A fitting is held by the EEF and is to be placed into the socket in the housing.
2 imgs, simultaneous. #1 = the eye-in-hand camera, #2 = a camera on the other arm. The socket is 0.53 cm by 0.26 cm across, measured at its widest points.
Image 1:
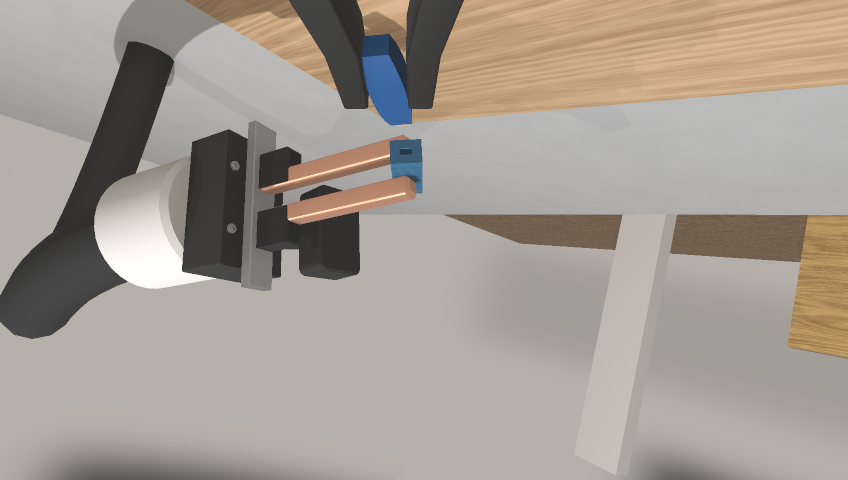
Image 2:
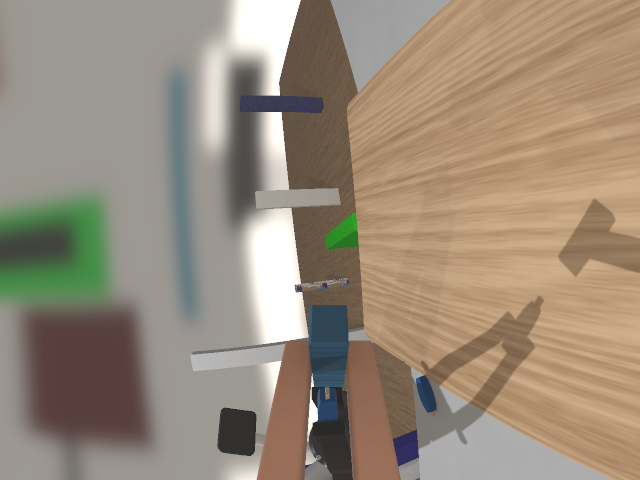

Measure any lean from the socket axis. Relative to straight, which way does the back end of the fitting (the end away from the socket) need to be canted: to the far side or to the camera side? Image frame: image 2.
Far side
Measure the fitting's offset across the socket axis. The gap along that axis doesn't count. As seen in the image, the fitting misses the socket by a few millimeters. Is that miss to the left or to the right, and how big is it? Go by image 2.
To the left, 0.6 mm
